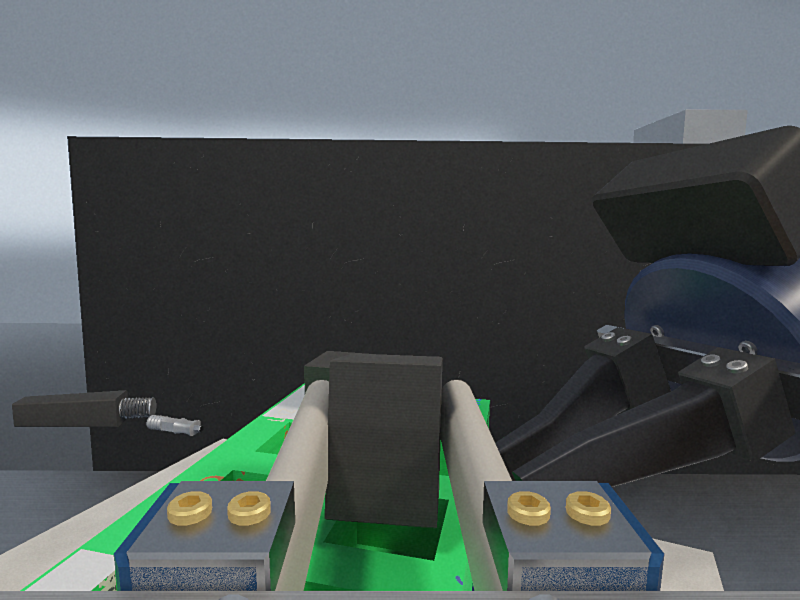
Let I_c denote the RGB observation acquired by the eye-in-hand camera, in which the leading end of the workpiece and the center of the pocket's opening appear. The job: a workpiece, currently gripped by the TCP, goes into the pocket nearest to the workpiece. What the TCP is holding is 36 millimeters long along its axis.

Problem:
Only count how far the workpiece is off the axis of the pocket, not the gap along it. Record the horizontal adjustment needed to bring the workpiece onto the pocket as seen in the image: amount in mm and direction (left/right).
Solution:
1.0 mm right
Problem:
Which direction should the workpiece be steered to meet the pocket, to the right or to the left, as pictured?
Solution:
It should be steered to the right.
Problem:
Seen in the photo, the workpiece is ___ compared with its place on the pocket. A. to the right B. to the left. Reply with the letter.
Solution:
B
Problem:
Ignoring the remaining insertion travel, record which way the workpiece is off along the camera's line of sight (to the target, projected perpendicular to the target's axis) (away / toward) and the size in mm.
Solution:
Toward, 2.0 mm
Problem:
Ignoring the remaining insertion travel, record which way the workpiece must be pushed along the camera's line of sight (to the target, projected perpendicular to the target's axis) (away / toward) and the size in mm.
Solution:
Away, 2.0 mm
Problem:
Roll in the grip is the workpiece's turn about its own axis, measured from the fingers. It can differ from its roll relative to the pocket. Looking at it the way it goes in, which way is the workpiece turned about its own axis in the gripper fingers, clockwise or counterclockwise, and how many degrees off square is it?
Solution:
6.9° clockwise
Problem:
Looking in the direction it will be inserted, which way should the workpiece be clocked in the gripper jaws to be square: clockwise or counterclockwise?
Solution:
Counterclockwise
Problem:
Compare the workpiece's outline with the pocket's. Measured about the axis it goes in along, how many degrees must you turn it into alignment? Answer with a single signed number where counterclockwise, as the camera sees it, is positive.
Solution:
-6.8 degrees
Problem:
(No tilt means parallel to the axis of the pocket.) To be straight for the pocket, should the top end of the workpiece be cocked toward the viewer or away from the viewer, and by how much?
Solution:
Toward the viewer, 10.6°
